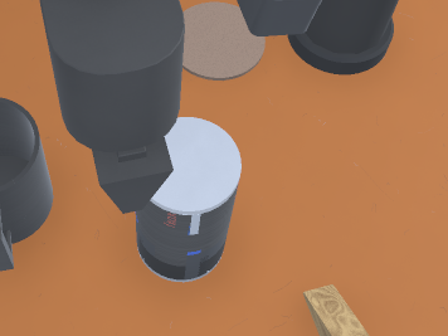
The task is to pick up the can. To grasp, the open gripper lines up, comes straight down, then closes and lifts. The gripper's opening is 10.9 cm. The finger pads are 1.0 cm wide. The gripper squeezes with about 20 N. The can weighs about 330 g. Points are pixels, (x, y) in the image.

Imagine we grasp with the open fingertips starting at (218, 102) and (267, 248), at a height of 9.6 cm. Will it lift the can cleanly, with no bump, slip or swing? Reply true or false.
false
